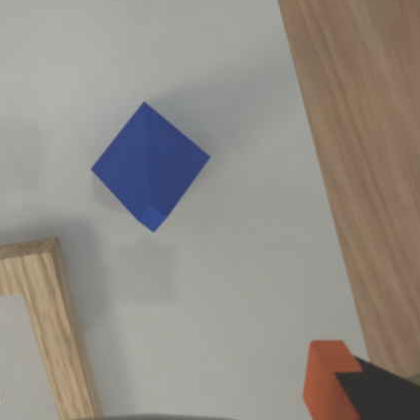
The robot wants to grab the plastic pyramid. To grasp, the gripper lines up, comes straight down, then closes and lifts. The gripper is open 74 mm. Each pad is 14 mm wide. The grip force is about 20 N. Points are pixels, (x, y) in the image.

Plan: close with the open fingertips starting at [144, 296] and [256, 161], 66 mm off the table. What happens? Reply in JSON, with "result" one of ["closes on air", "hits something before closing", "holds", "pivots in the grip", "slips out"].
{"result": "closes on air"}
